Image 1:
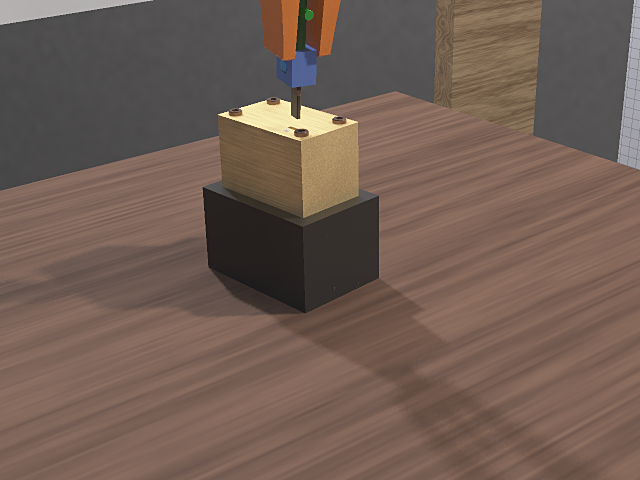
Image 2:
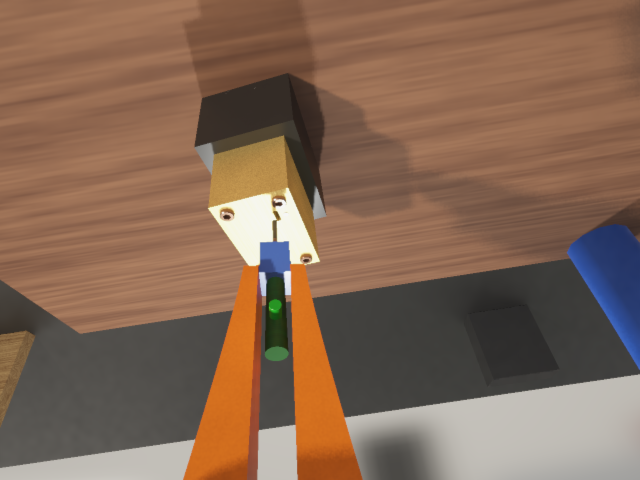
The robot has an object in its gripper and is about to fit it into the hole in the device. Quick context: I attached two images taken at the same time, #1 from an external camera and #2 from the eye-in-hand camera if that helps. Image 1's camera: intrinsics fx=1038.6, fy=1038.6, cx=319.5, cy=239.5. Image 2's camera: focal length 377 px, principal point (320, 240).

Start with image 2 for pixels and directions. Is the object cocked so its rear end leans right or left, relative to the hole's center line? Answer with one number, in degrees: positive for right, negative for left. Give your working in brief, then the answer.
Tip at (274, 225)
50 mm back along its center line: (276, 337)
If it were straight, that would be at (279, 340)
The difference has a component of 3.3 px left
At about 3.11 px/mm, that's 3.3 / 3.11 = 1.1 mm
Its rear end leans asin(1.1 / 50) = 1° that way, so its tip points right
Answer: -1

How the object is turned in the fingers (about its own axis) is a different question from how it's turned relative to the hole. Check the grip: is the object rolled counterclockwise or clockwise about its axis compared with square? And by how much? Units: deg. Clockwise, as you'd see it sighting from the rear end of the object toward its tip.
1° clockwise

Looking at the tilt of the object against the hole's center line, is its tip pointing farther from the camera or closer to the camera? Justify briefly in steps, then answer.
If it were straight, the object would be seen about 49° from end-on
It's seen about 46° from end-on
Its rear end leans 49 - 46 = 3° closer to the camera, so its tip points farther from the camera
Answer: farther

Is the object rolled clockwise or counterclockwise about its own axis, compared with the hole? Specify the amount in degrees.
17° clockwise

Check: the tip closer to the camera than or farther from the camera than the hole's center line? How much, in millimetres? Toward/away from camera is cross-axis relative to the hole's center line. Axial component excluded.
0.3 mm farther
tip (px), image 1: (295, 116)
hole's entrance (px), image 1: (293, 128)
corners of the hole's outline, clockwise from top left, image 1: (286, 127), (290, 126), (301, 129), (297, 130)
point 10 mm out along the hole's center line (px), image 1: (293, 105)
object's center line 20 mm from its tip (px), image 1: (296, 69)
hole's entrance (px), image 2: (277, 215)
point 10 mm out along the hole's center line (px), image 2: (278, 234)
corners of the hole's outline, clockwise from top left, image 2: (272, 211), (277, 210), (282, 220), (277, 221)
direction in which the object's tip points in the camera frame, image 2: [-0.09, -0.74, 0.66]
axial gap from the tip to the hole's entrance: 4.8 mm
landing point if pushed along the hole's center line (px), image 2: (274, 216)
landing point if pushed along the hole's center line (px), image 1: (296, 127)
